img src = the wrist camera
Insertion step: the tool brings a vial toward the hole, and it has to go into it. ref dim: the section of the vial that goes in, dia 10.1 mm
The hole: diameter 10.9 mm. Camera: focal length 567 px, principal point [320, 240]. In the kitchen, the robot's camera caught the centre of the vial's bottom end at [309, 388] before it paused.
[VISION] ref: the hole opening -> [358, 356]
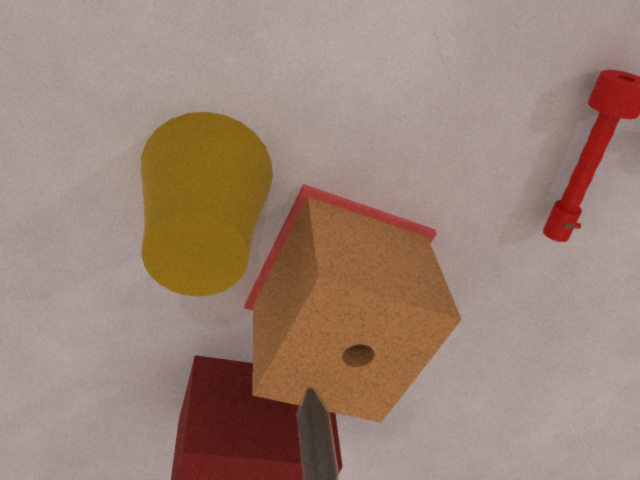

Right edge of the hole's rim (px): [374, 354]
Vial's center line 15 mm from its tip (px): [315, 429]
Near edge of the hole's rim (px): [357, 345]
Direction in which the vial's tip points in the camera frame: [-0.12, -0.63, 0.77]
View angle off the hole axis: 48°
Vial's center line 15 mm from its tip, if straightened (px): [313, 428]
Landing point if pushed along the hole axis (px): [307, 367]

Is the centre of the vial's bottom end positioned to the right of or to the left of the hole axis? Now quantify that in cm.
1.7 cm left

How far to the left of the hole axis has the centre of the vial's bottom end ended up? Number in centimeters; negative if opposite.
1.7

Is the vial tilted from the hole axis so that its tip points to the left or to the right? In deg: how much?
1° left

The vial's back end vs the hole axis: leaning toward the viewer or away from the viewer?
Away

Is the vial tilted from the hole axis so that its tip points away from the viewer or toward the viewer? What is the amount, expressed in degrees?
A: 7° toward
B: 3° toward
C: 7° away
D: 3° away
B

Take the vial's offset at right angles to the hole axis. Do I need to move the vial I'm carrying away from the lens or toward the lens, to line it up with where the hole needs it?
I need to move it toward the lens.
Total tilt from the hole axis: 4°
